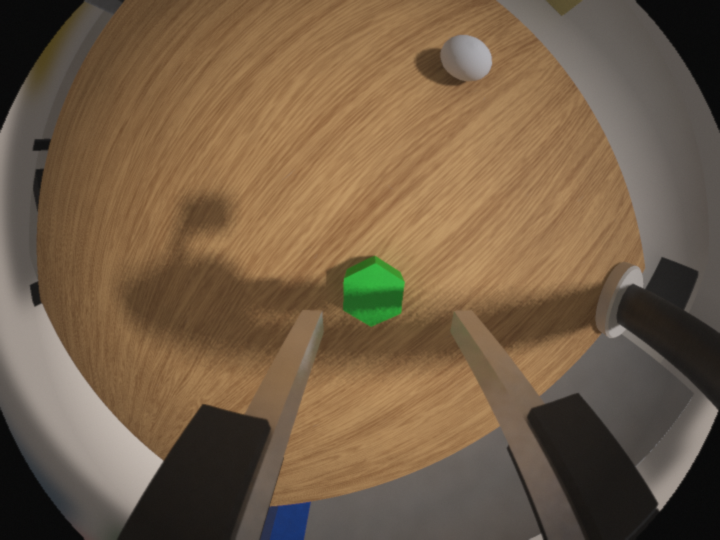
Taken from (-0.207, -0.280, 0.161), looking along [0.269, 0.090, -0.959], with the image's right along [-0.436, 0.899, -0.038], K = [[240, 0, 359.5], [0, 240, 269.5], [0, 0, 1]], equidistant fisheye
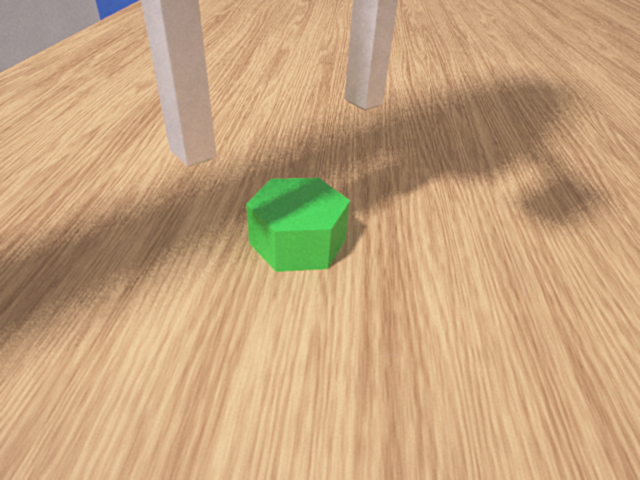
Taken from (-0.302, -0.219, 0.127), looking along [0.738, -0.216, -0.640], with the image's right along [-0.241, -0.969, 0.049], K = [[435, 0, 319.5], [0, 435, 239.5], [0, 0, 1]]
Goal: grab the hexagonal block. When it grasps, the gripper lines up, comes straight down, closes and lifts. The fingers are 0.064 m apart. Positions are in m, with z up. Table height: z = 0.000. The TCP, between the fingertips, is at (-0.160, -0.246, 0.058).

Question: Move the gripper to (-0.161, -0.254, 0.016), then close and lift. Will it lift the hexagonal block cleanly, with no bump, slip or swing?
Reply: Yes

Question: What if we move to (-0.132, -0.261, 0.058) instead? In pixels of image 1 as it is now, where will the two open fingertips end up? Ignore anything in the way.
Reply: (279, 348) and (398, 352)

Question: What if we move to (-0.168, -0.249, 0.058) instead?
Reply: (323, 305) and (454, 306)

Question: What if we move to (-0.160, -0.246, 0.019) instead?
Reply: (334, 291) and (432, 291)

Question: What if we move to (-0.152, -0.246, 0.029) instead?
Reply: (326, 308) and (430, 308)
